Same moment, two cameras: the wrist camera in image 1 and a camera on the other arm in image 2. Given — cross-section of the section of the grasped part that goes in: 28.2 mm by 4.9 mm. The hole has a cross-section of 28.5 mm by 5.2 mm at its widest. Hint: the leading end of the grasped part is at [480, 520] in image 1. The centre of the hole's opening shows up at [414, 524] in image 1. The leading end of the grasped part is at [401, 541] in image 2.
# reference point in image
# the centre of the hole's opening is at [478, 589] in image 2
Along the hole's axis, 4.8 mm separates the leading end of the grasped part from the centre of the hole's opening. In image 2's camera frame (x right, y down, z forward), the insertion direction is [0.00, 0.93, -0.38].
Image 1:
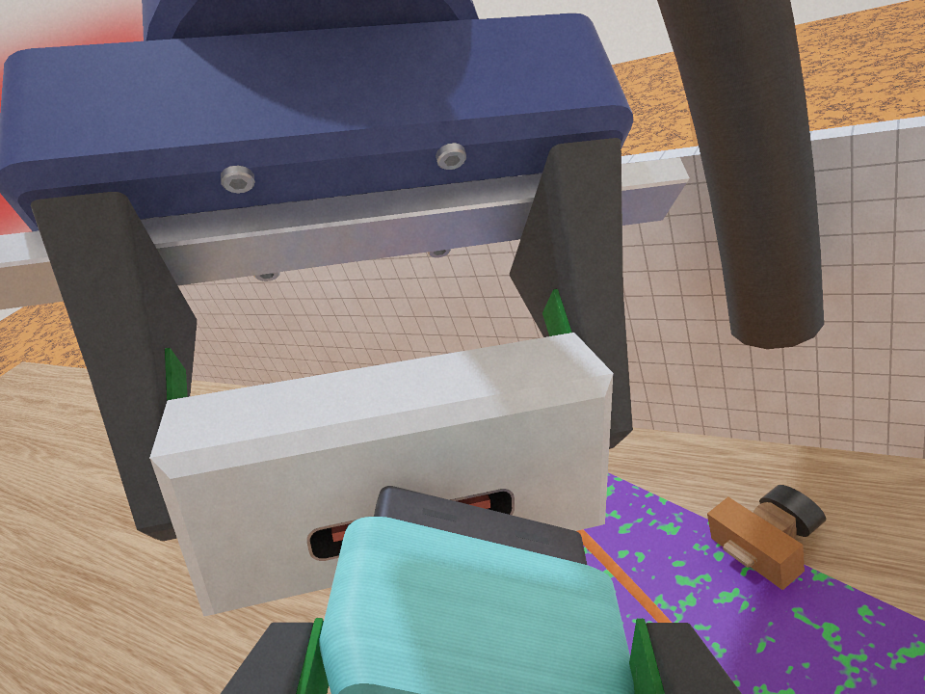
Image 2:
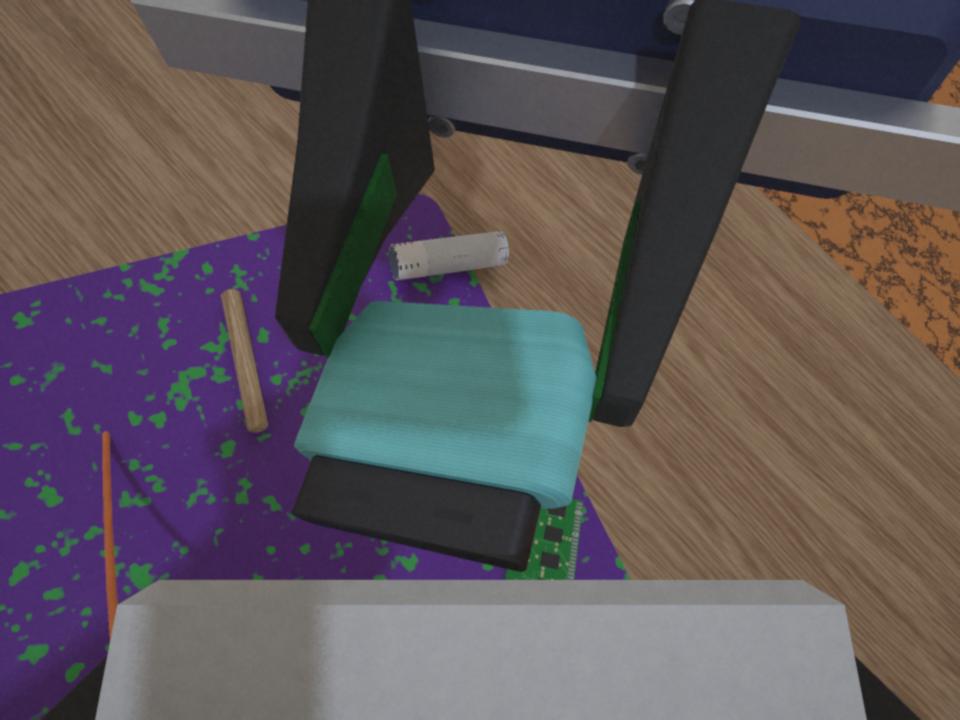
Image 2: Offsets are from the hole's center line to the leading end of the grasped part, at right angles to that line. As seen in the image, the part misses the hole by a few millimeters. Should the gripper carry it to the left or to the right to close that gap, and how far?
To the right, 8.5 mm

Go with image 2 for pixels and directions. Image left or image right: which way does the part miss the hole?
Image left

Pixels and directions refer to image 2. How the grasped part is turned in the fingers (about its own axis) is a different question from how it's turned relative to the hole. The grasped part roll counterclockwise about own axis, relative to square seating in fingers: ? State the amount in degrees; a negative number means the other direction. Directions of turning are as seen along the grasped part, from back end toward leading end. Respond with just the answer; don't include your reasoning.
-18

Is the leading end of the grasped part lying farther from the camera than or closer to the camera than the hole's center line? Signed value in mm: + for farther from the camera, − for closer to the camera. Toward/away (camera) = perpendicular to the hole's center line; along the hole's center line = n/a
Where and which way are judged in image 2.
-2.0

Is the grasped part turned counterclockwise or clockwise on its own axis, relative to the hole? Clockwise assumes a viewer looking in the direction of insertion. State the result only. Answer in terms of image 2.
Clockwise

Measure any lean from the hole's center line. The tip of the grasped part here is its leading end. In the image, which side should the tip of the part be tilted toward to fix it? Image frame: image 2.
Right

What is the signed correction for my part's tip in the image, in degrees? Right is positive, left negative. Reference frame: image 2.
15°

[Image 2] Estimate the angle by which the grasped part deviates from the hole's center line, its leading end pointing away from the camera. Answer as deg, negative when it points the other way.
-1
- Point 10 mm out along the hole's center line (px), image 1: [428, 577]
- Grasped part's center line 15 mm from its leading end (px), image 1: [481, 615]
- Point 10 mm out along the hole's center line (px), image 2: [478, 497]
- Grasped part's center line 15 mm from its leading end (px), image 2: [440, 414]
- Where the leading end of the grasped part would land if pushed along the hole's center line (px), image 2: [399, 588]
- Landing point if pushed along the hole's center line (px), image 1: [471, 498]

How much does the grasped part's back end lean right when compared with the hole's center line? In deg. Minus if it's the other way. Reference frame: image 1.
-15
